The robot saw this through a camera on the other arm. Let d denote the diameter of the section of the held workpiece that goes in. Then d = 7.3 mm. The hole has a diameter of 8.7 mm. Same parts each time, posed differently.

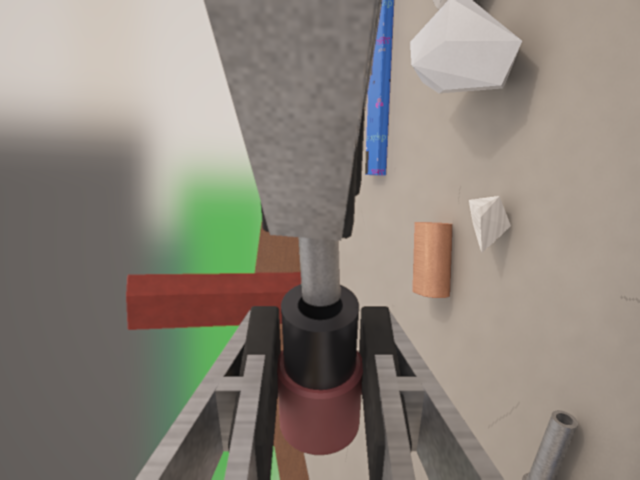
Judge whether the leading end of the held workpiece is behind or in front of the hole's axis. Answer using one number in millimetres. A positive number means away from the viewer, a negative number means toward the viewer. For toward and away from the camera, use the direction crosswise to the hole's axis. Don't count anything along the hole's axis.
2.2

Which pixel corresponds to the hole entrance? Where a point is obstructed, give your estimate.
(320, 304)

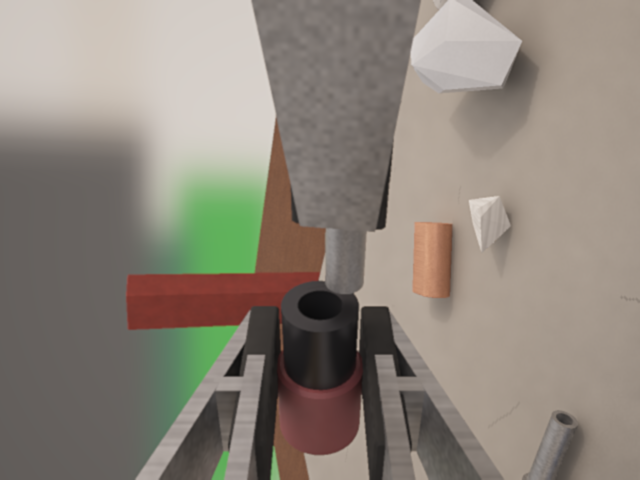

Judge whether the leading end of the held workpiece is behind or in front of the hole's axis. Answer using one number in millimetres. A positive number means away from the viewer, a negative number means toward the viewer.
2.4

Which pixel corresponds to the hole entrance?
(320, 304)

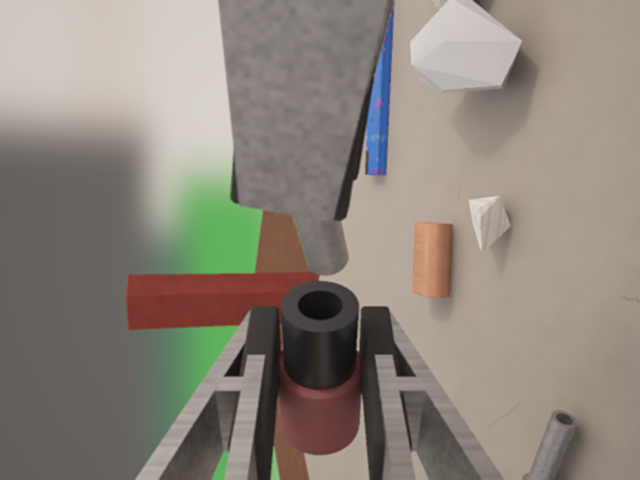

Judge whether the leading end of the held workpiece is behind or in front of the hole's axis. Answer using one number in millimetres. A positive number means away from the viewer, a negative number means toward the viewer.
-2.9

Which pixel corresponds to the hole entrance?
(320, 304)

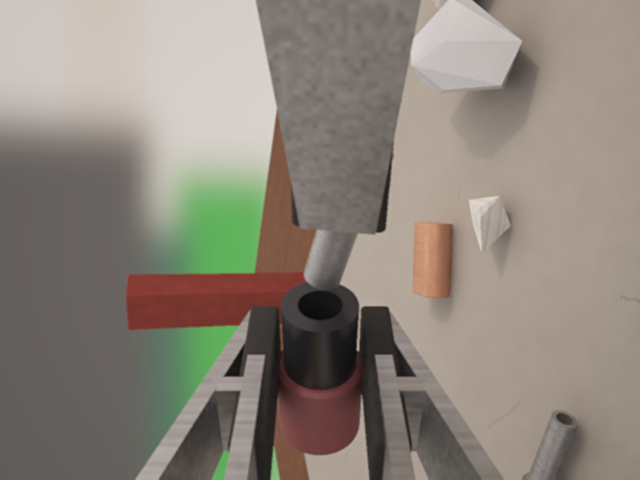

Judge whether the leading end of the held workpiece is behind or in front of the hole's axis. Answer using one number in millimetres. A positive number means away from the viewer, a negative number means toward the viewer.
4.6

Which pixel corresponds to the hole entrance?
(320, 304)

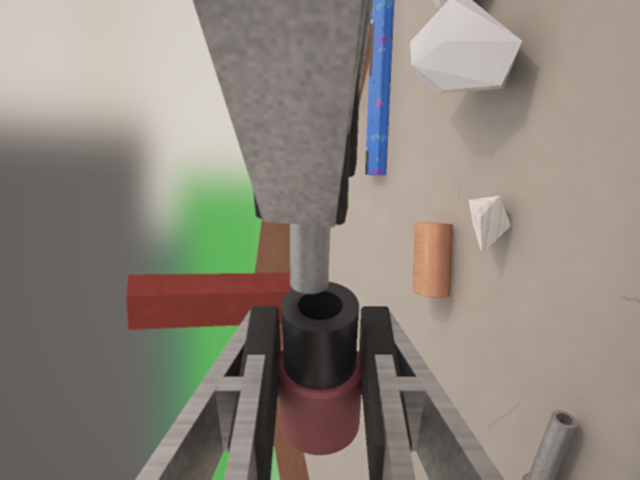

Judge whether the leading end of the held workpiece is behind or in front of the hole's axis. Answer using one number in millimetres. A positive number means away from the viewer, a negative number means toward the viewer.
2.8

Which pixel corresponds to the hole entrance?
(320, 304)

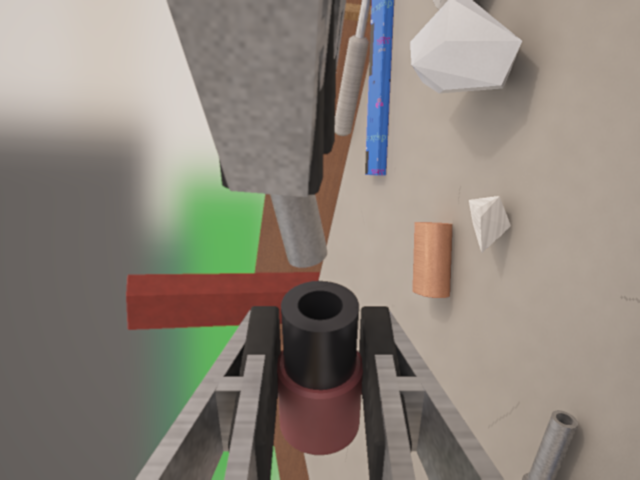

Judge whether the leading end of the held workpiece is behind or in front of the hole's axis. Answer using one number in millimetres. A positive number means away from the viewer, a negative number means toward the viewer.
1.3

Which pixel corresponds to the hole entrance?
(320, 304)

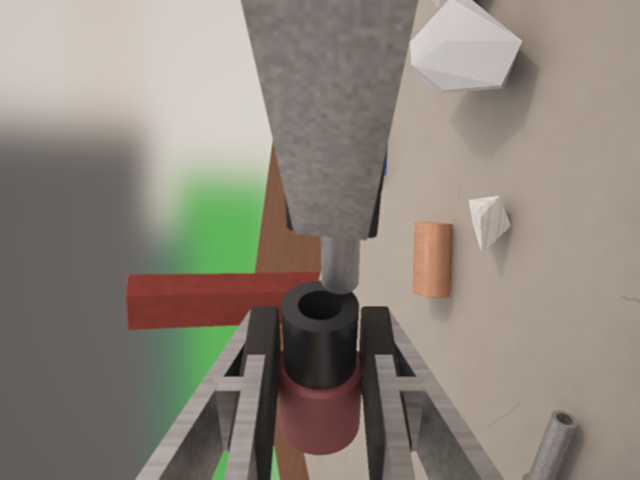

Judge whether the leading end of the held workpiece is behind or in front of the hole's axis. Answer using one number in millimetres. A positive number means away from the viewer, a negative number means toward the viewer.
5.2

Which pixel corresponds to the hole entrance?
(320, 304)

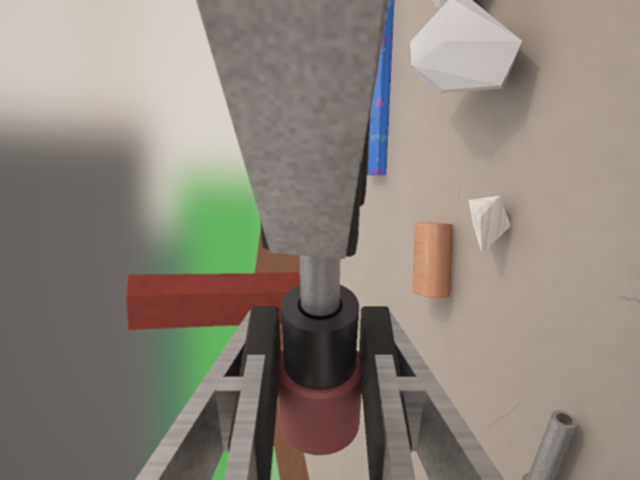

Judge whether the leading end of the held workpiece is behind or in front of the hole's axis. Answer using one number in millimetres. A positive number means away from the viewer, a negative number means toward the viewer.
0.0

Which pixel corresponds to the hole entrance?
(320, 304)
